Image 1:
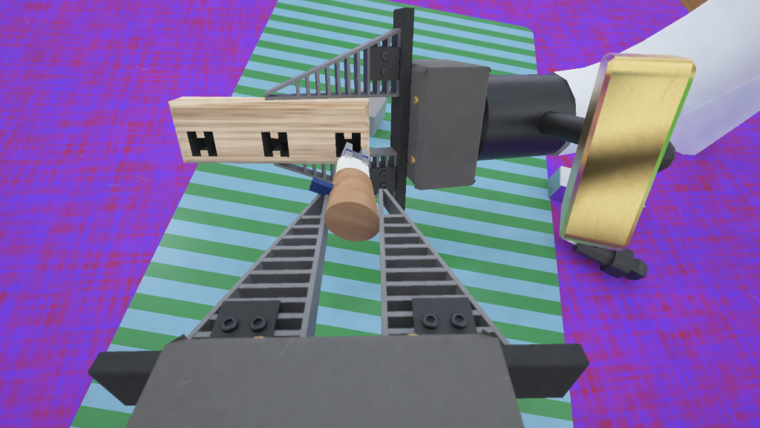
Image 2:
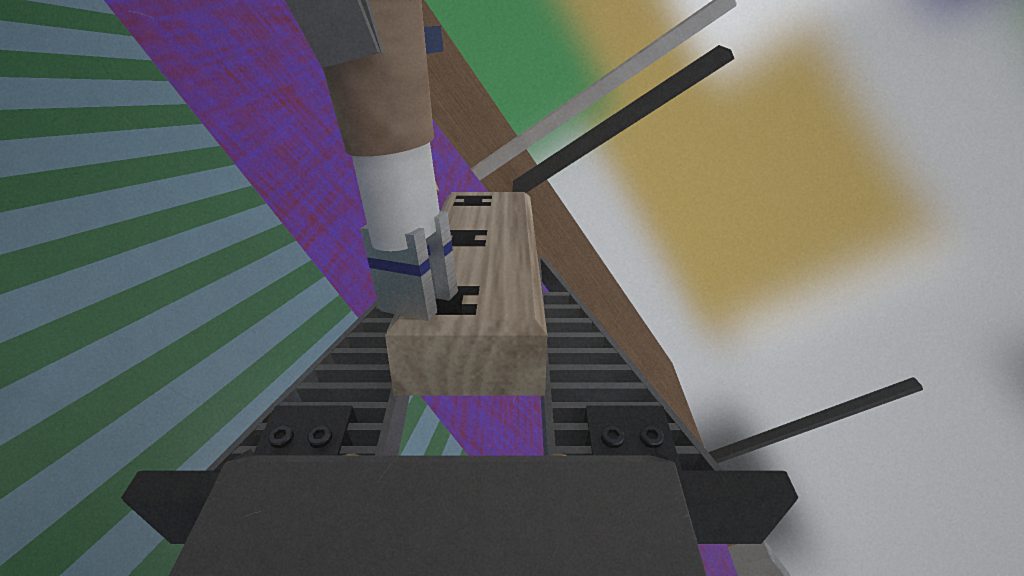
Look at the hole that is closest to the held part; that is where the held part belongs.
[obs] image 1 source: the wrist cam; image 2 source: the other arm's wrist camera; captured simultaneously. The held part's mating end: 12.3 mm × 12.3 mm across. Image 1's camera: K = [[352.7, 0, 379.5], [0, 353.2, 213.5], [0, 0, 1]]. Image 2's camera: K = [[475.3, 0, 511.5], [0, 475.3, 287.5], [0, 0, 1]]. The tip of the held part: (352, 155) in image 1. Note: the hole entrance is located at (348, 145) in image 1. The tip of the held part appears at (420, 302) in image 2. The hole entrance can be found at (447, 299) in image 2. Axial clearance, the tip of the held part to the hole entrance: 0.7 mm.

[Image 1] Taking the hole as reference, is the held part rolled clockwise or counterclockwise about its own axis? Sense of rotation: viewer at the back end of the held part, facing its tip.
Clockwise

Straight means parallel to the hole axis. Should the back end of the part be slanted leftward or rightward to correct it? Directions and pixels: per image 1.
It should be slanted leftward.

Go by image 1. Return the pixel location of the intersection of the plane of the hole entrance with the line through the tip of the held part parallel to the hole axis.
(353, 155)

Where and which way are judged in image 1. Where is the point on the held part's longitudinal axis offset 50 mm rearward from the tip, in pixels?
(352, 198)

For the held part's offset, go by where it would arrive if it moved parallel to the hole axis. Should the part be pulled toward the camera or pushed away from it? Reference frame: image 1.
pulled

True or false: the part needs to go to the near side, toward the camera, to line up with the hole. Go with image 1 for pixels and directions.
True

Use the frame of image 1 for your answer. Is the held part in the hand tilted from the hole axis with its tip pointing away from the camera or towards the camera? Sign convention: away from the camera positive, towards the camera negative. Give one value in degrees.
-2.5

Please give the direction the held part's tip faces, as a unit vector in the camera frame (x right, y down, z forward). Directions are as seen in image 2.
[0.06, 0.87, 0.50]

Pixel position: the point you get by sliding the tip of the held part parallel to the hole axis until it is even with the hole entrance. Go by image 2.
(420, 305)

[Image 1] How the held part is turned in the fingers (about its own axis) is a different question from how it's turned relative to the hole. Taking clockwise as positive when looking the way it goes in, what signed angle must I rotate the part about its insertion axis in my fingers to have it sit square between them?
-24.6°

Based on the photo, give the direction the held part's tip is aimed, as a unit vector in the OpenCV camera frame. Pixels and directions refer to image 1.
[-0.07, -0.51, 0.86]

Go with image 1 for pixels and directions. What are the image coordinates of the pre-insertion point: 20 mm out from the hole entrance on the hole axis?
(345, 156)

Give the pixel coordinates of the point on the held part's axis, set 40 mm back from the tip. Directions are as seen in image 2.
(385, 110)

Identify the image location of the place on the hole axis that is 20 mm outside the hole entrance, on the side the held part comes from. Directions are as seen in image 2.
(441, 213)

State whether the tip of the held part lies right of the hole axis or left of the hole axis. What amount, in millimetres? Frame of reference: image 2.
Left, 6.0 mm

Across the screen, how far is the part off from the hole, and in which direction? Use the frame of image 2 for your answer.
6.0 mm to the left
